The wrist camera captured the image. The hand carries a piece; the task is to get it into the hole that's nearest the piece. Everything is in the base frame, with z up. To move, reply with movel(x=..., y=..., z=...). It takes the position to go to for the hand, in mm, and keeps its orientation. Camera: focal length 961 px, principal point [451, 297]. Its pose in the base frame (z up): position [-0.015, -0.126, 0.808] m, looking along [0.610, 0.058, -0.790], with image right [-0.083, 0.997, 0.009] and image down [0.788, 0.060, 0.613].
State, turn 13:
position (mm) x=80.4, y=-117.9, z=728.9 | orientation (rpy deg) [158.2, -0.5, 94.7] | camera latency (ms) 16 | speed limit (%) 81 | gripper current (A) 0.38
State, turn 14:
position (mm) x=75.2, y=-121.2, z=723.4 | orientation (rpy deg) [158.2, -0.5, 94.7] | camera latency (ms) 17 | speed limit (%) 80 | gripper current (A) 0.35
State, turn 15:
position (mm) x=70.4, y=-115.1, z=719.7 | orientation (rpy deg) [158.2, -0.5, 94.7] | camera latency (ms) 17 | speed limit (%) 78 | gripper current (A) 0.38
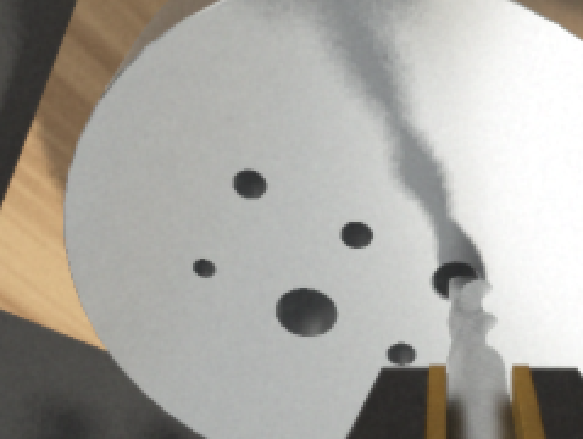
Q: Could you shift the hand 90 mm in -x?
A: movel(x=-19.6, y=-115.1, z=719.7)
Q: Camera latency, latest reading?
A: 17 ms
